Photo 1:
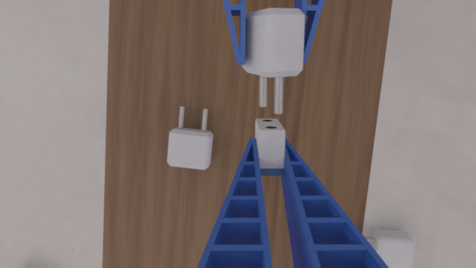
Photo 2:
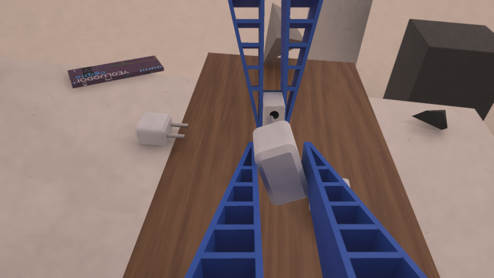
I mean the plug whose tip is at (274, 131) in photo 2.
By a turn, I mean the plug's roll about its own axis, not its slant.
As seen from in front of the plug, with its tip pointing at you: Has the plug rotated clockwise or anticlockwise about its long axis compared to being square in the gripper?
clockwise
